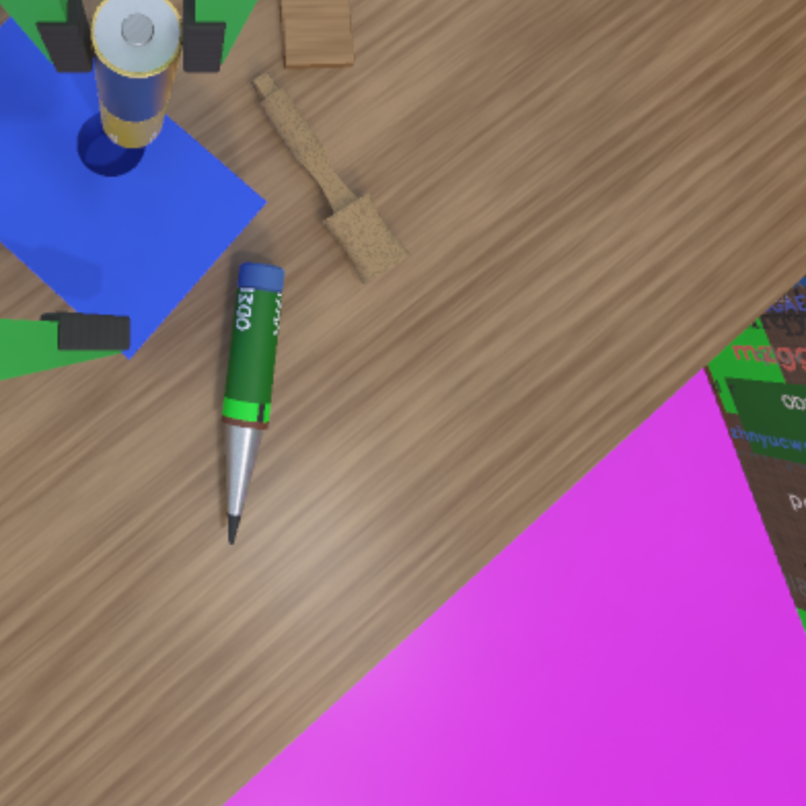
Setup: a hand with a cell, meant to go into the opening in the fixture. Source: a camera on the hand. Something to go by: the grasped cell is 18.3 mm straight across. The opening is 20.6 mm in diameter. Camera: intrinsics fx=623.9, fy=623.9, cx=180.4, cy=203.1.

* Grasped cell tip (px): (132, 118)
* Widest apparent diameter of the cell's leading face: 62 px
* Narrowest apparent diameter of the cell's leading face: 59 px
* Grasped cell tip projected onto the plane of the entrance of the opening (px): (132, 121)
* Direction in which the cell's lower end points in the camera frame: [-0.09, 0.12, 0.99]
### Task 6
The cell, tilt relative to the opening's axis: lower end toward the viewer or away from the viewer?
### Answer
Away
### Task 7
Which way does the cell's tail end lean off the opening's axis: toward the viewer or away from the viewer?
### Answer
Toward
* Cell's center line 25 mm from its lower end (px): (133, 93)
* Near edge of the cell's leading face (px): (137, 148)
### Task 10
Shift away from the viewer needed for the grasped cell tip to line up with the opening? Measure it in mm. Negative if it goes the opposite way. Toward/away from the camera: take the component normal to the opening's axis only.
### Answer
-6
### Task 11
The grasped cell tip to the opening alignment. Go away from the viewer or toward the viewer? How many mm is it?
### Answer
6 mm toward
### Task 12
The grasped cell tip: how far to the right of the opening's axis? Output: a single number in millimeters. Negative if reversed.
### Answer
7
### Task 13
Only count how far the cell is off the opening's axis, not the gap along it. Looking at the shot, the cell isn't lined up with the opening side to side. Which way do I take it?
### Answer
Left
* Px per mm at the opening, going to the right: 3.4
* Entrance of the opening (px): (111, 143)
